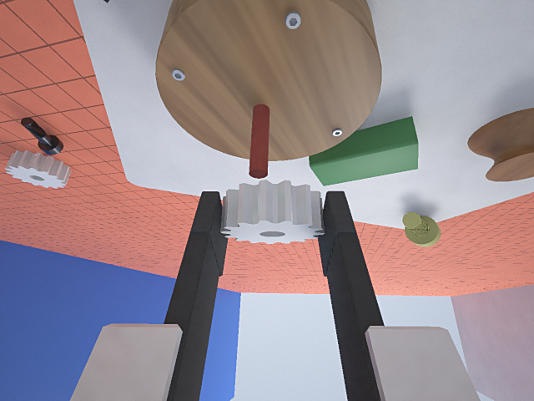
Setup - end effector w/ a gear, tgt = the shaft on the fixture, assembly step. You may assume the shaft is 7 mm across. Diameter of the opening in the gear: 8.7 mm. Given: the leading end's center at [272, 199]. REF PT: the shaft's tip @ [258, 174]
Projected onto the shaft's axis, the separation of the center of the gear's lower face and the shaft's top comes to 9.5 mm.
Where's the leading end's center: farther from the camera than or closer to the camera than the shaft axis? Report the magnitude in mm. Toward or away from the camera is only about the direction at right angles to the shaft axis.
1 mm farther
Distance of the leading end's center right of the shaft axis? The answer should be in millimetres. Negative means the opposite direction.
5
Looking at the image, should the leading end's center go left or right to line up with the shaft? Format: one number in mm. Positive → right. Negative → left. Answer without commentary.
-5
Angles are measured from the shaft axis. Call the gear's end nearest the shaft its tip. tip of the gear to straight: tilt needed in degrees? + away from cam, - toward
+3°
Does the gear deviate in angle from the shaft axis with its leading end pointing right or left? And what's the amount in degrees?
1° left
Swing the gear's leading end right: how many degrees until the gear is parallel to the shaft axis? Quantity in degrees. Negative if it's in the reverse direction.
1
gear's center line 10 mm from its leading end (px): [272, 227]
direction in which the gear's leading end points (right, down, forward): [0.01, -0.94, 0.34]
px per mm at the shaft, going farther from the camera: 1.3
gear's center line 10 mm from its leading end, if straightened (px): [271, 226]
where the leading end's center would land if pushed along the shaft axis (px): [272, 176]
